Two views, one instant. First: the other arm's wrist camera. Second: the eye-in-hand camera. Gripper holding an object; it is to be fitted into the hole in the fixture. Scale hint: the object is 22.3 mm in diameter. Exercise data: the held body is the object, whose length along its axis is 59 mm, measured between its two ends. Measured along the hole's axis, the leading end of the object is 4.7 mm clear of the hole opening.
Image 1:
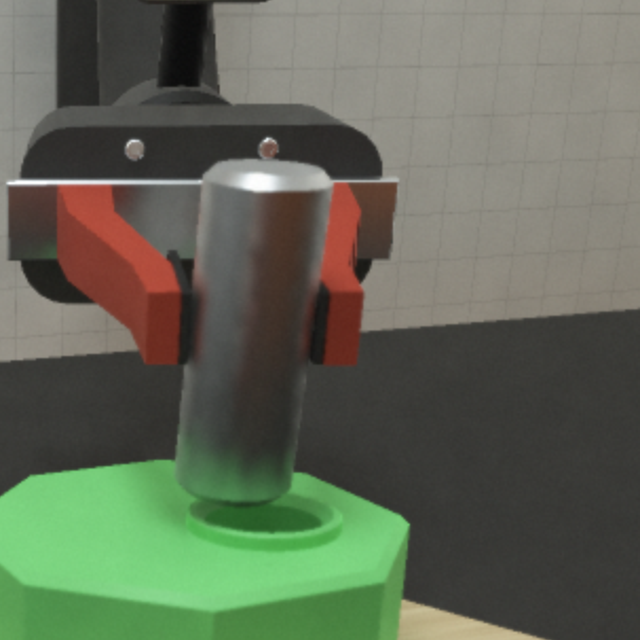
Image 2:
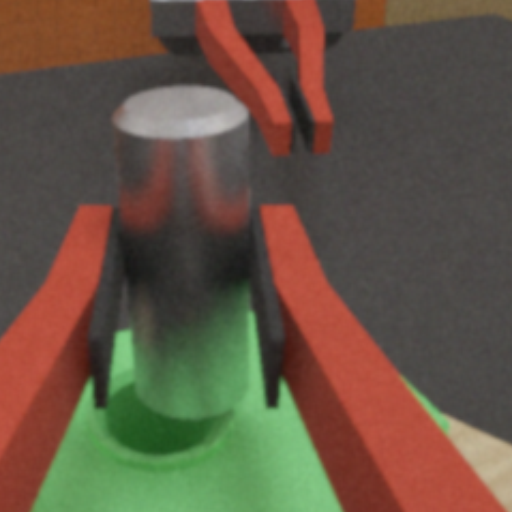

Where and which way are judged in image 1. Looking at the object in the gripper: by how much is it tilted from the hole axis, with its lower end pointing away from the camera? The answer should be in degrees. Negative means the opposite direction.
5
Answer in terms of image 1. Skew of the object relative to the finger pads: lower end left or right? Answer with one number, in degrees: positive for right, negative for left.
-2
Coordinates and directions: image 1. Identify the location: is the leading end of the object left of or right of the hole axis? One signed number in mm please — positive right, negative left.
-6
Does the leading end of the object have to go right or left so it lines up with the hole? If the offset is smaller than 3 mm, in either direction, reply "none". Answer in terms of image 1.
right
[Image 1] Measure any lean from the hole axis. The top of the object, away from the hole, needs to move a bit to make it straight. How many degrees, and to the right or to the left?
3° to the left
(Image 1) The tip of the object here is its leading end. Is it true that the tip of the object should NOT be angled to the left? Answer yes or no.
yes
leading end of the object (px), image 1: [231, 488]
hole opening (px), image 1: [263, 511]
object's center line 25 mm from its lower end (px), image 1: [246, 362]
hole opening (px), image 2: [159, 407]
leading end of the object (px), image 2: [192, 389]
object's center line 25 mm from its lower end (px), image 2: [187, 283]
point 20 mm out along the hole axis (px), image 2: [158, 332]
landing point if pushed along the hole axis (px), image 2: [192, 406]
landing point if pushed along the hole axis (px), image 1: [229, 512]
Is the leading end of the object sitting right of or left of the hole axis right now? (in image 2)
right
